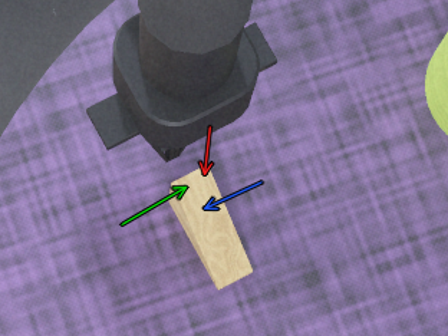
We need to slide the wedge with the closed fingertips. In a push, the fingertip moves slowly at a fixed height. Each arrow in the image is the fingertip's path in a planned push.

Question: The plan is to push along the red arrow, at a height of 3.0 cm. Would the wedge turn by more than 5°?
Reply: No.
